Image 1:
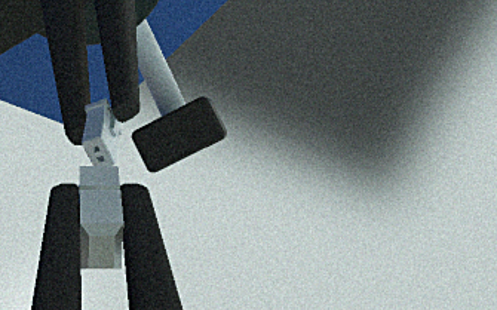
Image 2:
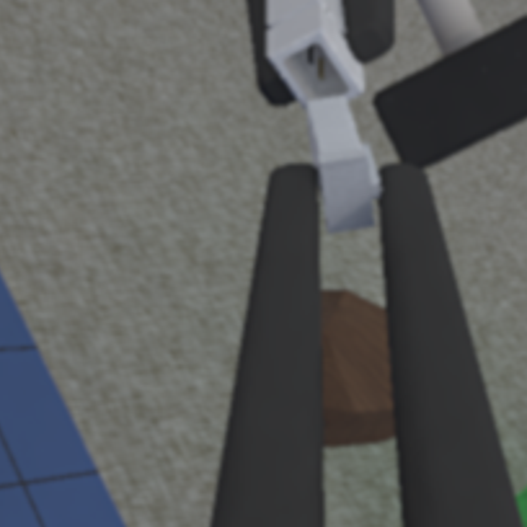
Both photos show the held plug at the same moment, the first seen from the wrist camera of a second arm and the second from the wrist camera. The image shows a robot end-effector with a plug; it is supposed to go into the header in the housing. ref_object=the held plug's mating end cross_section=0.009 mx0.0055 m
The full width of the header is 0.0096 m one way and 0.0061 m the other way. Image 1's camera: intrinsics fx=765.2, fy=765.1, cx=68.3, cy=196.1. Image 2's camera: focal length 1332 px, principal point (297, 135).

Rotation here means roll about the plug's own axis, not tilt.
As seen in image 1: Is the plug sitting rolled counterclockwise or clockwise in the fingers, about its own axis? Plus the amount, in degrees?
Clockwise, 7 deg
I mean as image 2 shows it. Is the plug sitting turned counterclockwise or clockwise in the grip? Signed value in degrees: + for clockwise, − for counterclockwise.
-7
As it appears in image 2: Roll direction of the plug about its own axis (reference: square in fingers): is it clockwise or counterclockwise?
Counterclockwise
